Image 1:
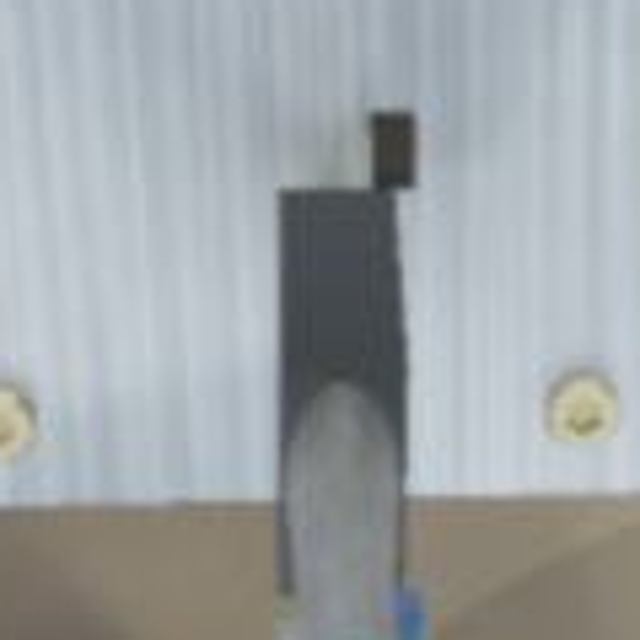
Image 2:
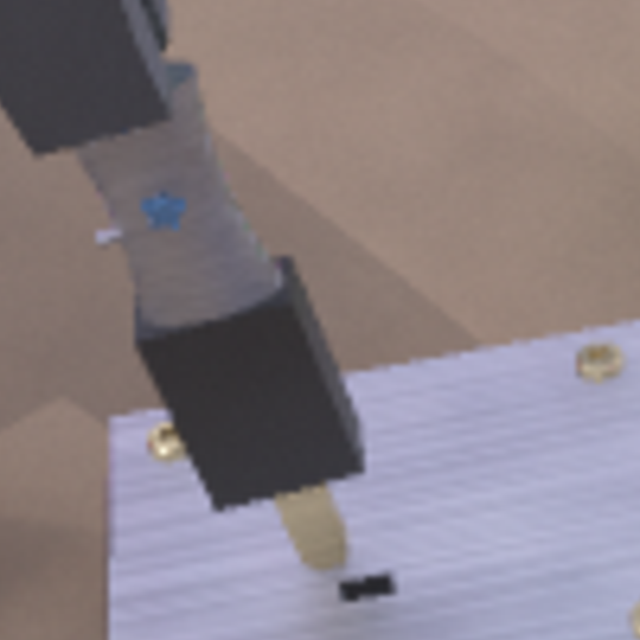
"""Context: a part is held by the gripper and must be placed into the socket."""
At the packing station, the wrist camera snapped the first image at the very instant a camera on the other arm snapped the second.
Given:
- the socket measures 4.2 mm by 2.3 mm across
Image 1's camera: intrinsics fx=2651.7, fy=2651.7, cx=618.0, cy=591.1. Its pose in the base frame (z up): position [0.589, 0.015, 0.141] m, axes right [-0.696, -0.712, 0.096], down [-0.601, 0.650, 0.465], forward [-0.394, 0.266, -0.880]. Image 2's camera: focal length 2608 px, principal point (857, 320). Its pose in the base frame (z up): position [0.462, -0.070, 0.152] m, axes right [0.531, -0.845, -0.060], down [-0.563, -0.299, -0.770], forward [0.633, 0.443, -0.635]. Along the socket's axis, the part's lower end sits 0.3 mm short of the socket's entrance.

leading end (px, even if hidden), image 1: (333, 198)
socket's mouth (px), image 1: (393, 150)
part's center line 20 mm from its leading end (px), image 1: (339, 395)
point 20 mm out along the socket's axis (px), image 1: (402, 294)
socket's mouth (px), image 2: (367, 587)
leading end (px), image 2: (332, 563)
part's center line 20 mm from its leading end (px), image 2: (248, 377)
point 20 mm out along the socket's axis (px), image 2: (317, 392)
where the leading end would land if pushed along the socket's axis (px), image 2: (332, 566)
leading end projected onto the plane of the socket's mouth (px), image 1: (333, 196)
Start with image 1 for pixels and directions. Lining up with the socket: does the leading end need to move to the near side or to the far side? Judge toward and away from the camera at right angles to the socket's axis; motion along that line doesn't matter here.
near side
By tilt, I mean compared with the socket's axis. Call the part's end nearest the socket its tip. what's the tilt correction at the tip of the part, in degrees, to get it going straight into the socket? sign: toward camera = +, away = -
-7°
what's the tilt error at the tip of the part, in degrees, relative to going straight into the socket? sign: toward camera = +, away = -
+7°
